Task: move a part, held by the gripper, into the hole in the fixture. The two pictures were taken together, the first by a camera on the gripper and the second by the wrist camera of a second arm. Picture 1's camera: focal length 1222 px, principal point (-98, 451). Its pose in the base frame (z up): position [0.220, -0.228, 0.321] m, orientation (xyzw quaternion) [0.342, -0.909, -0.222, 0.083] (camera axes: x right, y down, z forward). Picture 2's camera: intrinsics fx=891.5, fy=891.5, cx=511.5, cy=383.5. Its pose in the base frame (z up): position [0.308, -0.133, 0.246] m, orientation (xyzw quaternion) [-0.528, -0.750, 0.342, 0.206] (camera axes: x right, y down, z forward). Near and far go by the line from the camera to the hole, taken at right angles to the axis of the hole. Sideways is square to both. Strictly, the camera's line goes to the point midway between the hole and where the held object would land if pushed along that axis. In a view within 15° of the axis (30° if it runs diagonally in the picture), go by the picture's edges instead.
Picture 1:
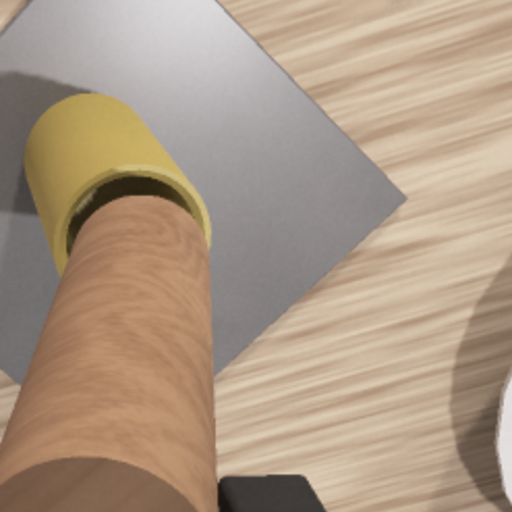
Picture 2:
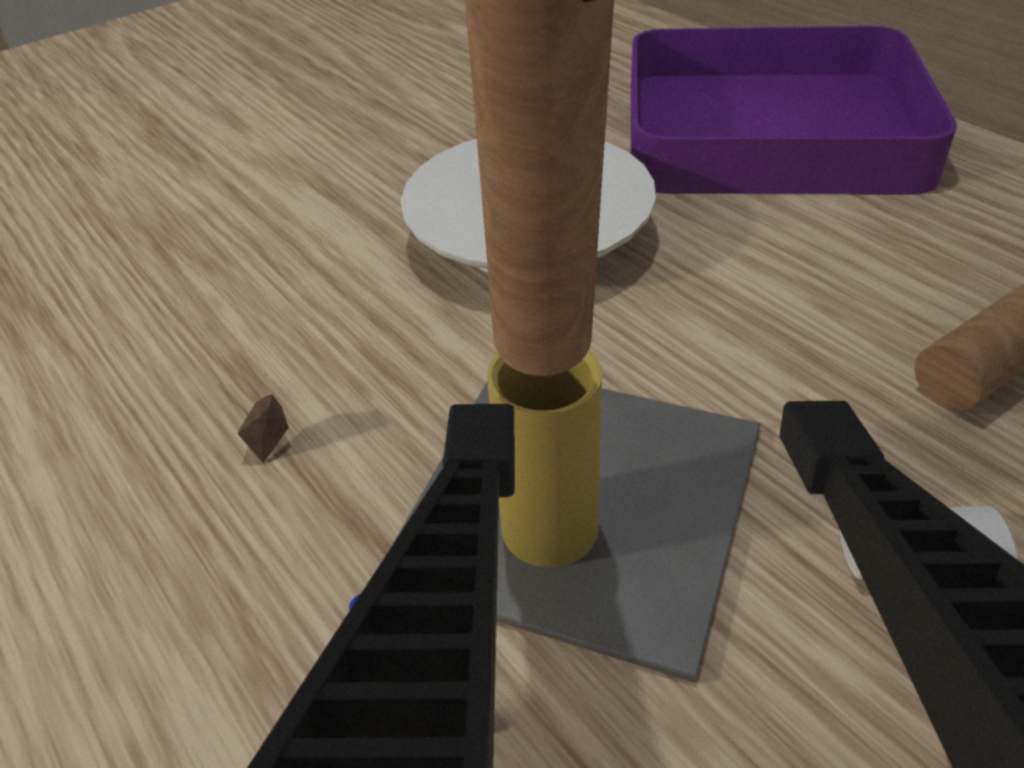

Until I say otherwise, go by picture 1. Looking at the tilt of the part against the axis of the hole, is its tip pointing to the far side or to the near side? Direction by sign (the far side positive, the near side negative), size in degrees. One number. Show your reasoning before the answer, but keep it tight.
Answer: Tip at (139, 263)
50 mm back along its center line: (126, 343)
If it were straight, that would be at (192, 364)
The difference has a component of 45.5 px to the near side
At about 5.63 px/mm, that's 45.5 / 5.63 = 8.1 mm
Its tail end leans asin(8.1 / 50) = 9° that way, so its tip points to the far side
=> 9
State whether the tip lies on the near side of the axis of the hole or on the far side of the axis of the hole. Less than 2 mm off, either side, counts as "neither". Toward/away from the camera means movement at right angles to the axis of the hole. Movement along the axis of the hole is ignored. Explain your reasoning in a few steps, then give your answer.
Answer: Picture 1: tip at (139, 263), hole at (131, 242)
Picture 2: tip at (542, 335), hole at (544, 373)
Let g be the gap along the axis, d the offset away from picture 1's camera, and s the offset to the right in picture 1
s ≈ -0.6 mm
In picture 1 it looks 4.3 mm out along the axis: 0.35 g + 0.94 d = 4.3
In picture 2 it looks 10.3 mm out along the axis: 0.74 g + 0.52 d + 0.42 s = 10.3
Solving: g = 15.0 mm, d = -1.0 mm
=> neither
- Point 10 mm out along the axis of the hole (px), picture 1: (140, 257)
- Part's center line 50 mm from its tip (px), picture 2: (541, 201)
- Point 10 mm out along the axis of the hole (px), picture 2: (543, 346)
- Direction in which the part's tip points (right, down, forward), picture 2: [0.03, 0.56, 0.83]
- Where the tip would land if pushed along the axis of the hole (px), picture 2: (544, 376)
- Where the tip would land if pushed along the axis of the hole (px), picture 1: (127, 239)
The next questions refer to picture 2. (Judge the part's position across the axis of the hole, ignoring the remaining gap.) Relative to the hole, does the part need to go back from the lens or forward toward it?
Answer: Back from the lens, 1.2 mm.
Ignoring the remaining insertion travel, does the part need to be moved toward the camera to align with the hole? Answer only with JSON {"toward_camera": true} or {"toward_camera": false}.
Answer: {"toward_camera": false}
